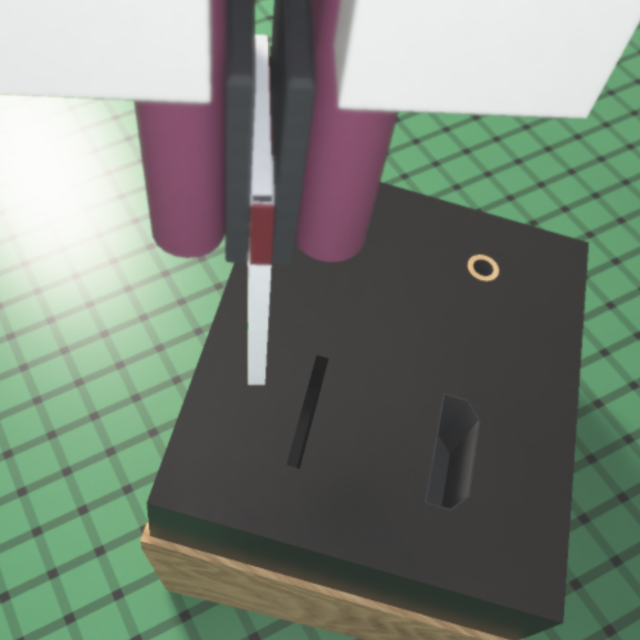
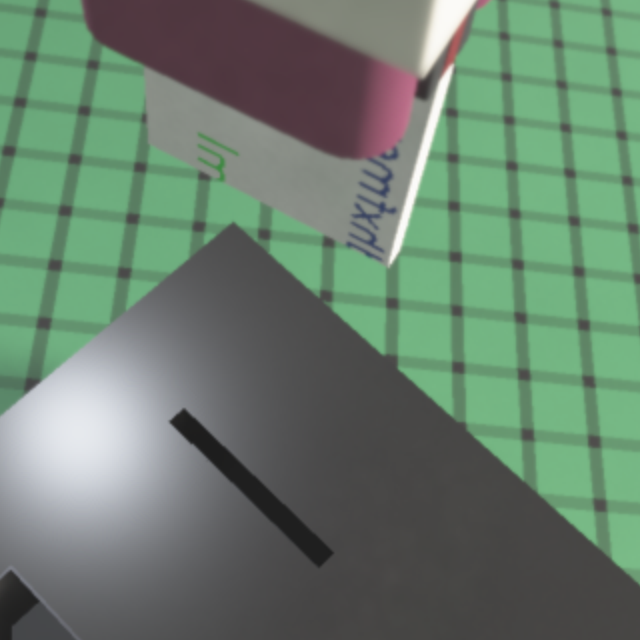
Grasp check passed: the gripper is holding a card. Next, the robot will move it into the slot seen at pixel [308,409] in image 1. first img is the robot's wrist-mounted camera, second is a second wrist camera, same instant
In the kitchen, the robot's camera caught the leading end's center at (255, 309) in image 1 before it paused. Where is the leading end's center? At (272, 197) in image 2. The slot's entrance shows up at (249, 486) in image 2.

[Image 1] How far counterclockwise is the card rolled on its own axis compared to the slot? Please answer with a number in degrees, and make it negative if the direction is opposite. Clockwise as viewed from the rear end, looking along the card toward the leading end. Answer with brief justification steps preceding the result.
Across its leading end, its midline runs from (248, 309) to (263, 309)
Matched to the slot, that would run from (248, 307) to (263, 311)
So it's rolled about 16° counterclockwise
=> 16
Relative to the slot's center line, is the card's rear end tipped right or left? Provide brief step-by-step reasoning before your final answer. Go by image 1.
Leading end at (255, 309)
30 mm back along its center line: (260, 129)
If it were straight, that would be at (286, 137)
The difference has a component of 27.3 px left
At about 10.07 px/mm, that's 27.3 / 10.07 = 2.7 mm
Its rear end leans asin(2.7 / 30) = 5° that way, so its leading end points right
=> left
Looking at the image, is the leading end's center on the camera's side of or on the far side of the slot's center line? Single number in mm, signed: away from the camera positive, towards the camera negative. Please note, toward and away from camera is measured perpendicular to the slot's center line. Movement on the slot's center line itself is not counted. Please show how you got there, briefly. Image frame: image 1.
Image 1: leading end at (255, 309), slot at (308, 409)
Image 2: leading end at (272, 197), slot at (249, 486)
Let g be the gap along the axis, d the offset away from image 1's camera, and s the offset to the right in image 1
s ≈ -12.2 mm
In image 1 it looks 10.3 mm out along the axis: 0.48 g + 0.87 d + 0.08 s = 10.3
In image 2 it looks 24.8 mm out along the axis: 0.3 g - 0.73 d - 0.61 s = 24.8
Solving: g = 38.2 mm, d = -8.1 mm
=> -8.1
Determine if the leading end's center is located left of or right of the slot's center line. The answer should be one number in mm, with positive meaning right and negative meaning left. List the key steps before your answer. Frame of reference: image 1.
Leading end at (255, 309), slot at (308, 409)
Gap along the axis ≈ 38.2 mm
Pushed straight in, it lands at (234, 428)
Its miss has a component of 66.1 px left
Scale that way ≈ 5.4 px/mm
Offset = 66.1 / 5.4 = 12.2 mm
=> -12.2
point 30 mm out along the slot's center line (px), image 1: (341, 320)
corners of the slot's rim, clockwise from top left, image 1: (316, 354), (329, 358), (299, 468), (286, 465)
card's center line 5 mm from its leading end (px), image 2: (275, 162)
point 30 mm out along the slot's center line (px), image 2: (240, 384)
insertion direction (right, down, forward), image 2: [-0.04, 0.39, 0.92]
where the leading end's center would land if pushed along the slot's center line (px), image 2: (275, 369)
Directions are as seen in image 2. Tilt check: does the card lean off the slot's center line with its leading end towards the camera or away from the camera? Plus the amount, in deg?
3° towards
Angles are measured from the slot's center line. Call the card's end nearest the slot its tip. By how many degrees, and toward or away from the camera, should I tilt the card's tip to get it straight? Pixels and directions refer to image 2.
3 degrees, away from the camera.
